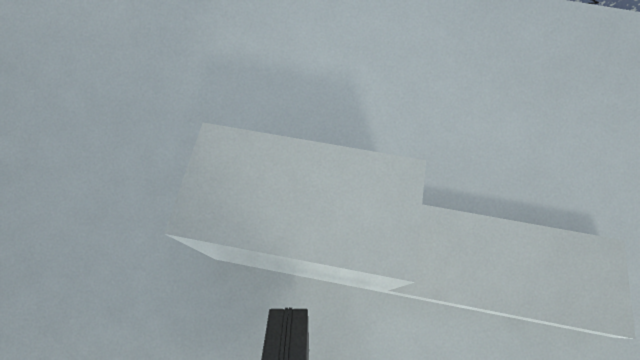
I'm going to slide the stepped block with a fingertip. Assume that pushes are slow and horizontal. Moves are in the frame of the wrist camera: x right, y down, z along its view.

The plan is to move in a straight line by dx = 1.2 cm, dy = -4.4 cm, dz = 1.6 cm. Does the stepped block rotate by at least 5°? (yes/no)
yes

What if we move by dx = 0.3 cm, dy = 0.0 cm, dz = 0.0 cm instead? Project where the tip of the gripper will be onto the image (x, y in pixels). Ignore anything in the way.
(299, 330)
